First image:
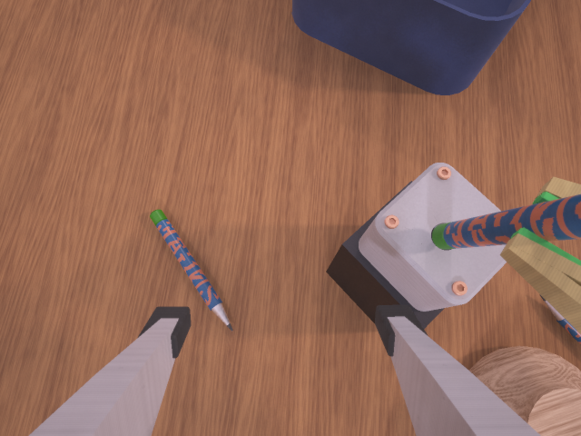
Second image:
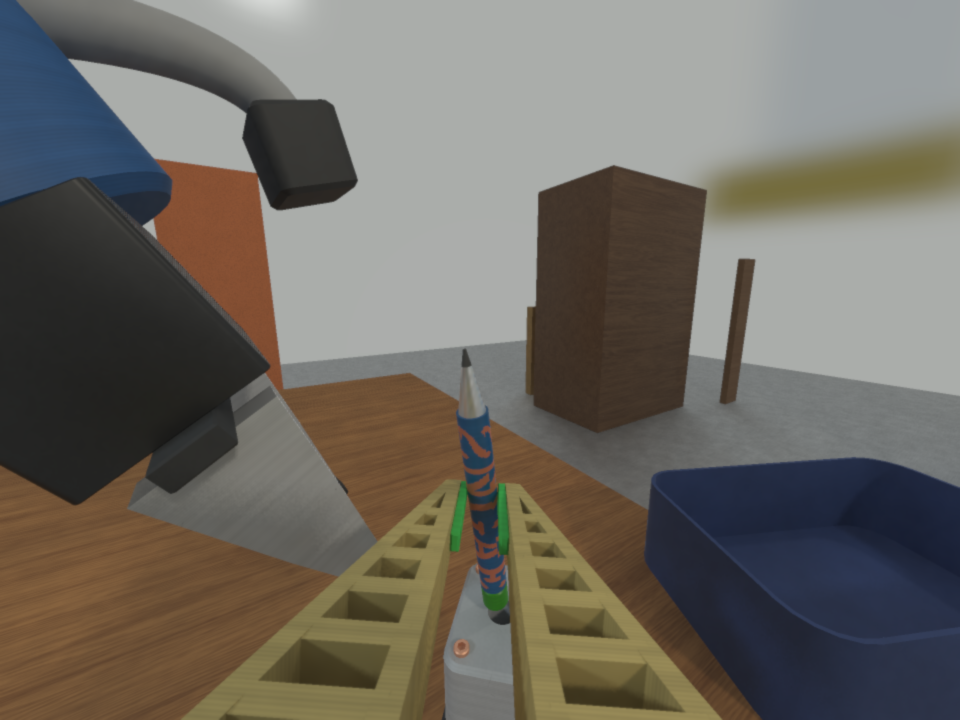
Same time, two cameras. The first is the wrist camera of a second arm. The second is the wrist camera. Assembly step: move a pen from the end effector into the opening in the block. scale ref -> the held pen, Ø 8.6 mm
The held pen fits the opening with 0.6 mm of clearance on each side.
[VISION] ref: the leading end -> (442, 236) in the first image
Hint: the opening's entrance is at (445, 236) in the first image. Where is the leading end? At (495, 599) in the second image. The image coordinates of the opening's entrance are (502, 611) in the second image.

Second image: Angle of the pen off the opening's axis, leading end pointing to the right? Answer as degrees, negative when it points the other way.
5
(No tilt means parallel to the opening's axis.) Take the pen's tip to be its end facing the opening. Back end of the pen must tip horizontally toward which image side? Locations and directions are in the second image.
Right
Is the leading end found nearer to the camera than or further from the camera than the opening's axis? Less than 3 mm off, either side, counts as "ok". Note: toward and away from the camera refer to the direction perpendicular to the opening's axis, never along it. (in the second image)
ok
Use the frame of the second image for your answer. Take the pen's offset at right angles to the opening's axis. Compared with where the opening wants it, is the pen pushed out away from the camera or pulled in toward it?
Pushed out
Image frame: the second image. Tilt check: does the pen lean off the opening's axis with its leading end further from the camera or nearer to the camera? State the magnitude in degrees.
10° further
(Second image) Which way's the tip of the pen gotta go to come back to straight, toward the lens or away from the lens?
Toward
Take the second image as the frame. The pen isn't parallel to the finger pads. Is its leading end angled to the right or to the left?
Right
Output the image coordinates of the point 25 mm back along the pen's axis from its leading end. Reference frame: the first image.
(485, 230)
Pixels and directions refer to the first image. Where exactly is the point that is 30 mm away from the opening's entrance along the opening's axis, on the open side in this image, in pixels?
(487, 209)
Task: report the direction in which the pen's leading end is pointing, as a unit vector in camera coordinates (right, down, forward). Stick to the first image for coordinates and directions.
[-0.08, 0.10, 0.99]
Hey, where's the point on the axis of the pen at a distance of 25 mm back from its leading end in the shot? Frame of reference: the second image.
(489, 545)
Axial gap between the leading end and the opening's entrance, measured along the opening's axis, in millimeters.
3.4 mm
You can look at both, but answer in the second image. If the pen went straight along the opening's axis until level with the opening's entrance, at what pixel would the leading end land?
(495, 608)
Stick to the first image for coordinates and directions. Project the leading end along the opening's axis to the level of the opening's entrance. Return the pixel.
(439, 239)
